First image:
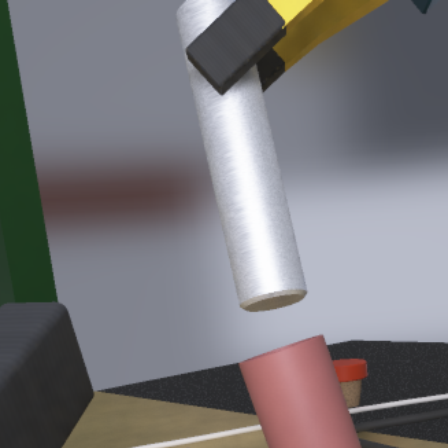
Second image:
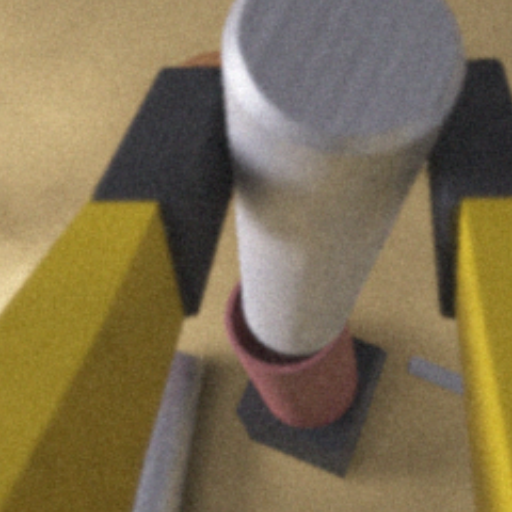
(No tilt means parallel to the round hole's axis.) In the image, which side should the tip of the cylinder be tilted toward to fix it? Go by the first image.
Right

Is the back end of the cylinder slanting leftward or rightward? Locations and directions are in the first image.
It slants rightward.

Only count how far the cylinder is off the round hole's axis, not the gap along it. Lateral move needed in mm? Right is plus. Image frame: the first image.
-3.4 mm

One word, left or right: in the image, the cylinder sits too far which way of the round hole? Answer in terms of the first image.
right

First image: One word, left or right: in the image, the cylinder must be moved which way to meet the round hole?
left

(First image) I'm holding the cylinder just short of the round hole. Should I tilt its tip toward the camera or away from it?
Away from the camera.

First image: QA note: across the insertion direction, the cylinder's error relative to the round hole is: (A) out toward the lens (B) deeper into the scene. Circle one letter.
B

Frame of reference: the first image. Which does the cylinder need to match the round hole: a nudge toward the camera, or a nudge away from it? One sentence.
It needs a nudge toward the camera.
